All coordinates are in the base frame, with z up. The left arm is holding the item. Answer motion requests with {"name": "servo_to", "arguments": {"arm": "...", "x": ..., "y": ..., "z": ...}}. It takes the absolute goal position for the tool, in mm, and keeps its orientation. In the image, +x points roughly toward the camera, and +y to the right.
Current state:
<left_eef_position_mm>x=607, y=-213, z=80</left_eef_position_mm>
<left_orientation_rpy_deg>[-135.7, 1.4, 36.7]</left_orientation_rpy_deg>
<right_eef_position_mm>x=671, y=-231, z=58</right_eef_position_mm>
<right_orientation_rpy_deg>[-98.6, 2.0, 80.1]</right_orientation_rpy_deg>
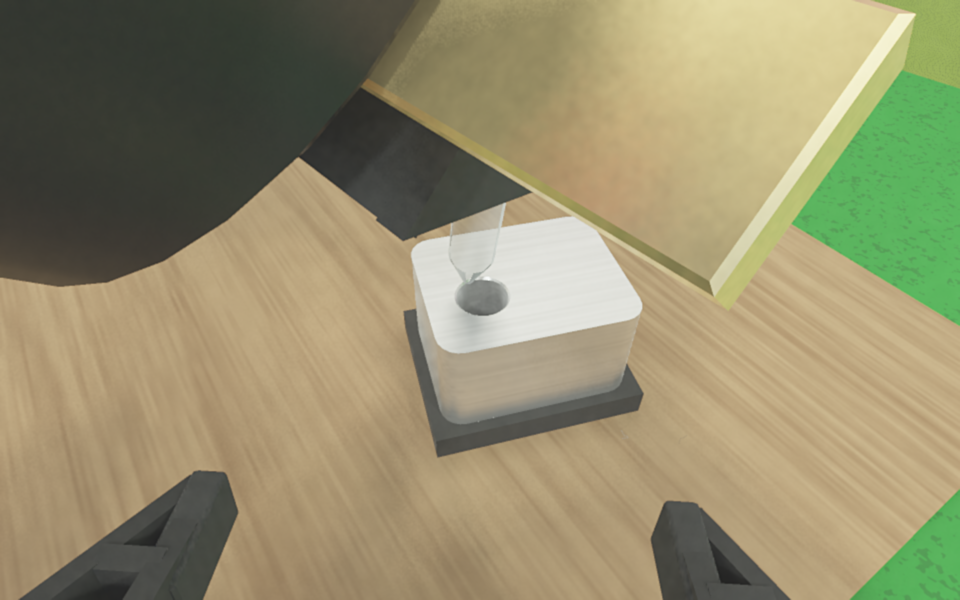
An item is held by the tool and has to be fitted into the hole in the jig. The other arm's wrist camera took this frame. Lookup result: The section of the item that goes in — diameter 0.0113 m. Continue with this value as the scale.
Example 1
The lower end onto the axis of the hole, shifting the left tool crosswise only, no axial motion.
{"name": "servo_to", "arguments": {"arm": "left", "x": 612, "y": -210, "z": 80}}

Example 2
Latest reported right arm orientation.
[-98.6, 2.0, 80.1]

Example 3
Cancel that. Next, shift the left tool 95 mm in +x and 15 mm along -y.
{"name": "servo_to", "arguments": {"arm": "left", "x": 702, "y": -228, "z": 80}}
